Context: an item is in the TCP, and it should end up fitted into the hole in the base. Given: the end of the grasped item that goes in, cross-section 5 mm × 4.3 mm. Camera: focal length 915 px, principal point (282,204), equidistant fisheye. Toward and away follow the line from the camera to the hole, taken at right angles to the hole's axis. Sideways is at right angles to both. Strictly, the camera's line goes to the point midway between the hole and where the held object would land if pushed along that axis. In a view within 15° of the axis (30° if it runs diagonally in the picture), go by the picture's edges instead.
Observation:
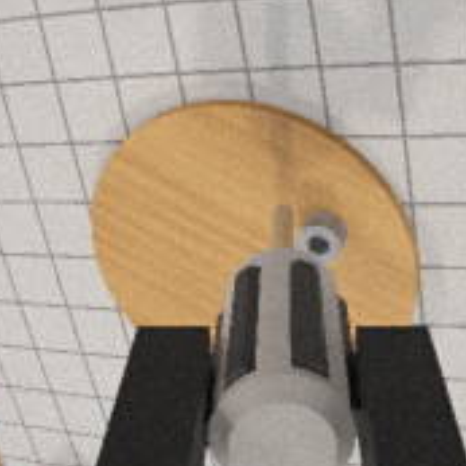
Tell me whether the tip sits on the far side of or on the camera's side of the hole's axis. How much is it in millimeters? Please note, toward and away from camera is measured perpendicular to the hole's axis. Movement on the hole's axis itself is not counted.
4.5 mm to the camera's side

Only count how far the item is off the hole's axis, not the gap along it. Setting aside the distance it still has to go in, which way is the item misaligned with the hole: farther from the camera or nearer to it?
Nearer

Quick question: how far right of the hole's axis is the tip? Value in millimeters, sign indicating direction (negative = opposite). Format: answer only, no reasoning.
-11.5

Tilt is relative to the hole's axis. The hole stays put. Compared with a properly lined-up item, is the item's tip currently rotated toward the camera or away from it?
The tip is rotated 16° away from the camera.

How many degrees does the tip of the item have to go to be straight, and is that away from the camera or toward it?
16°, toward the camera

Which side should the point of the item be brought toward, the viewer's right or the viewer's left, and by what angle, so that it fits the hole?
The viewer's right, 11°

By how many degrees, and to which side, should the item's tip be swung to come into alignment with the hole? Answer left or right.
11 degrees, right

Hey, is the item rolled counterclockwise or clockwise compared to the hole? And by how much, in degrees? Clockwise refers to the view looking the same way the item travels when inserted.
Unclear from this view: probably between 10° clockwise and 28° counterclockwise. I'd look again from closer, or from another side.
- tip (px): (282,211)
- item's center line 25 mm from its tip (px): (282,252)
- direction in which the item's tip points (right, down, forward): [0.00, -0.34, 0.94]
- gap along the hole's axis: 0.8 mm
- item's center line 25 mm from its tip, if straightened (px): (249,267)
